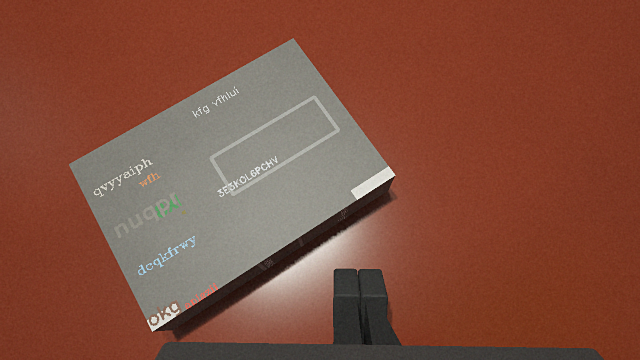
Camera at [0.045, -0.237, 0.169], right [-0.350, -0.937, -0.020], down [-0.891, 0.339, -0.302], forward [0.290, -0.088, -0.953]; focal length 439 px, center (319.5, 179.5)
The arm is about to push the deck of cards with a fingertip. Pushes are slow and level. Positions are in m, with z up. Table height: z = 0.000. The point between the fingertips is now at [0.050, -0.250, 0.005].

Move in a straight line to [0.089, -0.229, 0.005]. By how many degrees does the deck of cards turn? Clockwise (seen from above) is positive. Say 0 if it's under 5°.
0

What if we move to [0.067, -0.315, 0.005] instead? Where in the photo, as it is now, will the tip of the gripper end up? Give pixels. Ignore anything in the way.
[497, 188]
